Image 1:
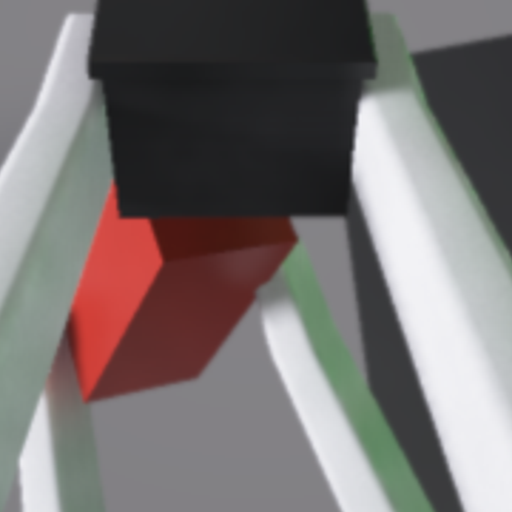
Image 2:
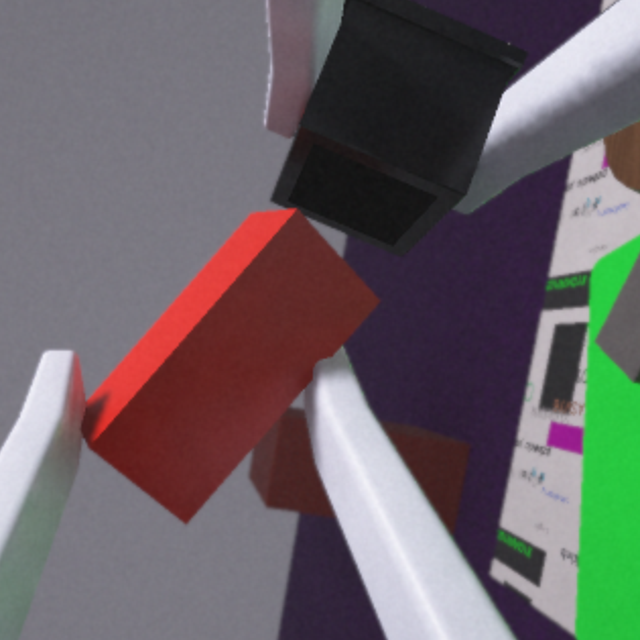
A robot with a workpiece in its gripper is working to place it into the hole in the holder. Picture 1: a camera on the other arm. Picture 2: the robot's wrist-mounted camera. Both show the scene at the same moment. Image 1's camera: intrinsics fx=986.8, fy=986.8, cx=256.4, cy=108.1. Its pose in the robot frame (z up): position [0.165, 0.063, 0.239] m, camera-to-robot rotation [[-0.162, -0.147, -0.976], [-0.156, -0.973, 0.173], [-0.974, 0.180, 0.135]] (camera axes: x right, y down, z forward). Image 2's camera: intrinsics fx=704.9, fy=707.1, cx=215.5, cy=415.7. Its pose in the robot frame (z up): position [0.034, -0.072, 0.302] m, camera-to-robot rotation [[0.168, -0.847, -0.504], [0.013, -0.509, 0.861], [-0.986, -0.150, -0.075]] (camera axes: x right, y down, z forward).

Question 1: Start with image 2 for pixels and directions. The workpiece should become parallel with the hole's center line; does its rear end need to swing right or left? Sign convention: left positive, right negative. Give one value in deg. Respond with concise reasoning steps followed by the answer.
Tip at (312, 254)
50 mm back along its center line: (164, 424)
If it were straight, that would be at (230, 464)
The difference has a component of 77.3 px left
At about 4.61 px/mm, that's 77.3 / 4.61 = 16.8 mm
Its rear end leans asin(16.8 / 50) = 20° that way, so its tip points right
So: -20

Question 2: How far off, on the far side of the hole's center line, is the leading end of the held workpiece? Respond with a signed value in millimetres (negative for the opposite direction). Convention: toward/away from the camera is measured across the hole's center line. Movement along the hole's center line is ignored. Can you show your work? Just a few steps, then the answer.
Image 2: tip at (312, 254), hole at (356, 199)
Image 1: tip at (209, 186), hole at (232, 139)
Let g be the gap along the axis, d the offset away from image 2's camera, and s the offset to the right in image 2
s ≈ -4.5 mm
In image 2 it looks 14.0 mm out along the axis: 0.88 g + 0.47 d + 0.01 s = 14.0
In image 1 it looks 8.5 mm out along the axis: 0.72 g - 0.69 d + 0.07 s = 8.5
Solving: g = 14.6 mm, d = 2.5 mm
So: 2.5

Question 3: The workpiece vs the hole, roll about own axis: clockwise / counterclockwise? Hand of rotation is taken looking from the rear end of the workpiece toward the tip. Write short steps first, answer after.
Across its tip, its midline runs from (272, 210) to (350, 296)
Matched to the hole, that would run from (267, 214) to (358, 295)
So it's rolled about 21° clockwise
So: Clockwise

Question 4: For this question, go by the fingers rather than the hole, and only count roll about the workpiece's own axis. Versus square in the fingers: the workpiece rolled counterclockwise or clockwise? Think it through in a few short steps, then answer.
Across its tip, its midline runs from (272, 210) to (350, 296)
Square in the fingers, that would run from (267, 214) to (358, 295)
So it's rolled about 21° clockwise
So: Clockwise

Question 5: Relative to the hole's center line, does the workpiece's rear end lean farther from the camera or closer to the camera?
Farther

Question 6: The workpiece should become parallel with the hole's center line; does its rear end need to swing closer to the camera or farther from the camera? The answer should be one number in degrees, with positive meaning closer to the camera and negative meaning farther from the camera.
6
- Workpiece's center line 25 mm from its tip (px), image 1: (171, 254)
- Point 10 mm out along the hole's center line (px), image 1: (233, 180)
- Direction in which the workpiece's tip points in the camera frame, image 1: [0.34, -0.60, -0.72]
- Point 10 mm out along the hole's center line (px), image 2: (341, 239)
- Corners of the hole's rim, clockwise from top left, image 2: (313, 143), (438, 197), (392, 246), (287, 201)
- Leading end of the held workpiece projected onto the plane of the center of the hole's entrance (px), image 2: (335, 197)
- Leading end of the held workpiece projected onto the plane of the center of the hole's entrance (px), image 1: (207, 128)

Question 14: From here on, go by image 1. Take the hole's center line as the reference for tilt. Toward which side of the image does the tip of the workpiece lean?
Right

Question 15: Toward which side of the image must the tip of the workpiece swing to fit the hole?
Left
